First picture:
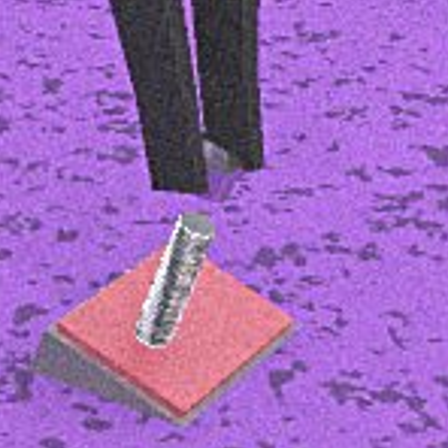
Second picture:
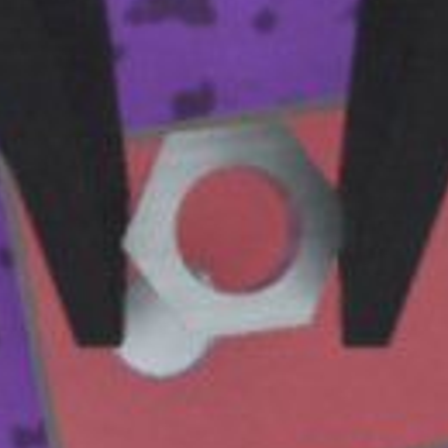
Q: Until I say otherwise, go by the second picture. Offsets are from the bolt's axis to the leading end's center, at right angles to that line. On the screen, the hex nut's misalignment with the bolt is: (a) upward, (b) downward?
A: (a) upward
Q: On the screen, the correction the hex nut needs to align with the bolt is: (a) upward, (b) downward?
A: (b) downward
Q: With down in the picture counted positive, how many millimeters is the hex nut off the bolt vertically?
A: -10 mm
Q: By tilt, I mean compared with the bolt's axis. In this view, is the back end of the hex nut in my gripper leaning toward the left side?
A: No
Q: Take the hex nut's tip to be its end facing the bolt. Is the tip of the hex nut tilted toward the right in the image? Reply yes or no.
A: no
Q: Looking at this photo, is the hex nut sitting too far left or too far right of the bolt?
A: It's sitting too far right.
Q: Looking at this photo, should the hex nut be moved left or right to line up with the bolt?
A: It should be moved left.
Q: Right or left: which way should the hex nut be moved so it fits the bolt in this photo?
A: left
